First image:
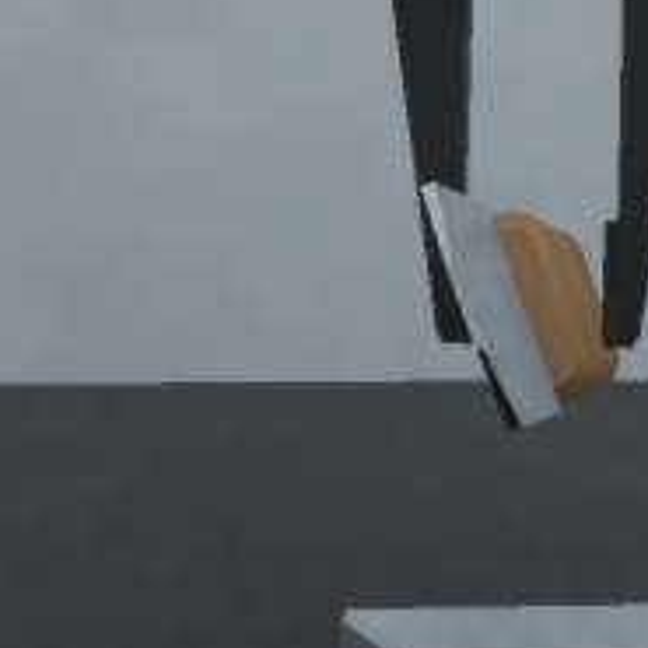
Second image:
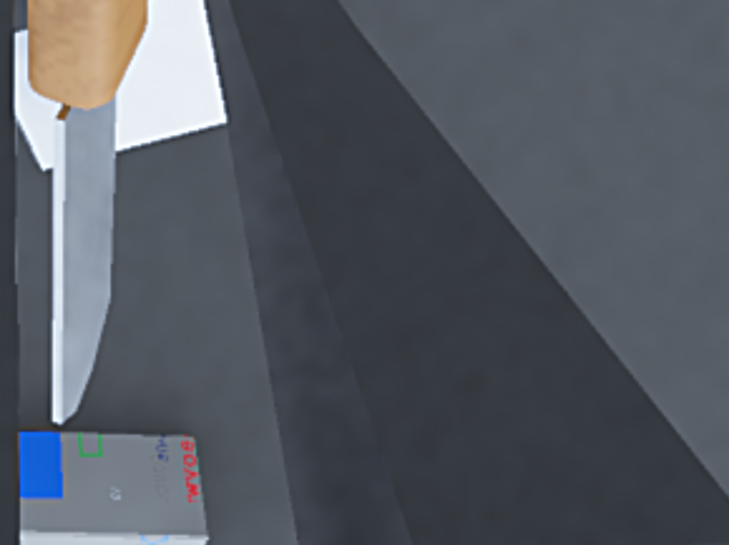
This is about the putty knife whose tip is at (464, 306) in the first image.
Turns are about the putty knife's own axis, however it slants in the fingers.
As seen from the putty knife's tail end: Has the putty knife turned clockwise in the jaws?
yes

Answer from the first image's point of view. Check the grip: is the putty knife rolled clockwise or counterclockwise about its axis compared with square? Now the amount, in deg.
counterclockwise, 21 degrees

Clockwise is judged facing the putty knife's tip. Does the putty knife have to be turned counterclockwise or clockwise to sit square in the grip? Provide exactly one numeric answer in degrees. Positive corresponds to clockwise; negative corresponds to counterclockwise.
+21

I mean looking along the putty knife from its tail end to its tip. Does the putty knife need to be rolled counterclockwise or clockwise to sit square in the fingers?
counterclockwise
